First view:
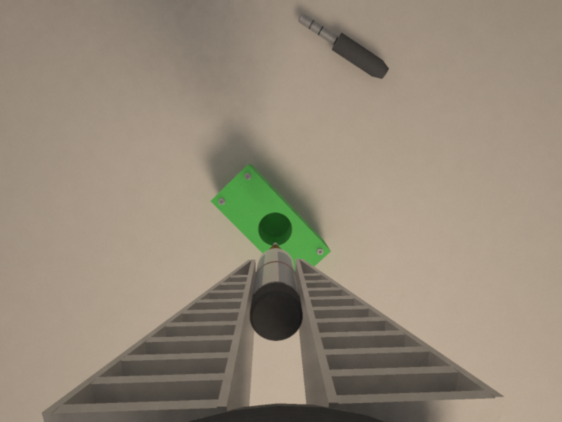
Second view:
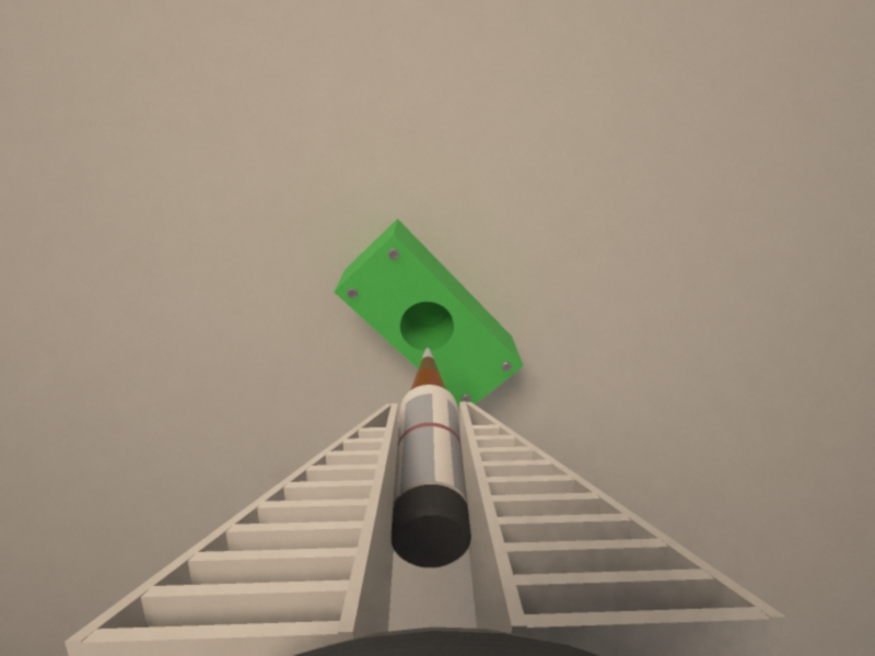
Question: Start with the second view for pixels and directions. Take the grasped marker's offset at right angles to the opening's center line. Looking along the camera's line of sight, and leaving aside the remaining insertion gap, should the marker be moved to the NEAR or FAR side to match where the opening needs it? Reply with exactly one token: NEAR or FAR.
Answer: FAR

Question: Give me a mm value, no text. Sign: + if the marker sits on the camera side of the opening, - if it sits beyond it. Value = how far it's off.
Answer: 2.8
